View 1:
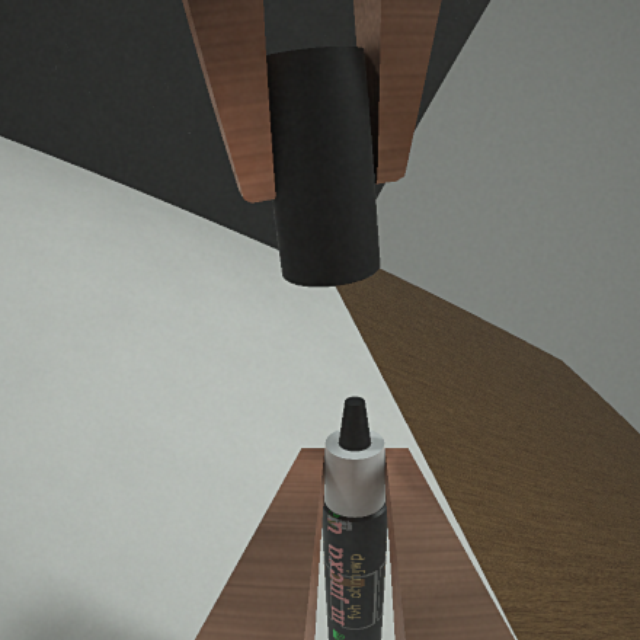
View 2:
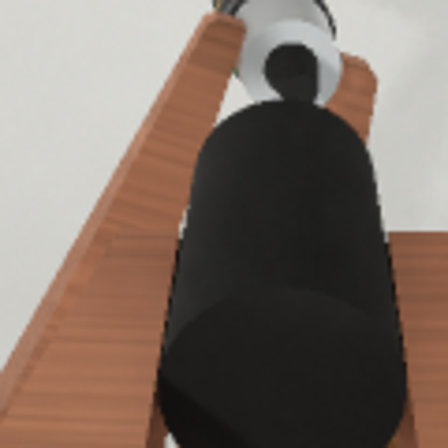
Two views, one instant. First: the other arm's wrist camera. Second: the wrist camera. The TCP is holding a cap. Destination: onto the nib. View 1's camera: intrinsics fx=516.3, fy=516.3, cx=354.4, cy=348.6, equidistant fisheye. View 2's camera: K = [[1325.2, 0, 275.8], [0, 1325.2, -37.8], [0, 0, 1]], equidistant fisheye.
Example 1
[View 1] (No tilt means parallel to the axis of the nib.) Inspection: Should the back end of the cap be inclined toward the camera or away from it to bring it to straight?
The back end should be inclined 5° away from the camera.

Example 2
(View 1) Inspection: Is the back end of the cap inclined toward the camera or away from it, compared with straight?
The back end is inclined 5° toward the camera.

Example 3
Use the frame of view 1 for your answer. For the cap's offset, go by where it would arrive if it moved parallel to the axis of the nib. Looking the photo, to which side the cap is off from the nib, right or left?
Left

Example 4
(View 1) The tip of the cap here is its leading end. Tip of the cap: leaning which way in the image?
Right

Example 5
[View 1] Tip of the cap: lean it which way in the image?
Left

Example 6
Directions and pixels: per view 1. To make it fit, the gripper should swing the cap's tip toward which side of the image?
Left

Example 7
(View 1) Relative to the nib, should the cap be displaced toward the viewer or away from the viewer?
Away from the viewer

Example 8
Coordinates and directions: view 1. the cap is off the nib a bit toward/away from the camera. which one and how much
toward, 2 mm

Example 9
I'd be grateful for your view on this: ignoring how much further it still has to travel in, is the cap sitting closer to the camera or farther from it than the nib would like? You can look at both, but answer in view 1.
closer
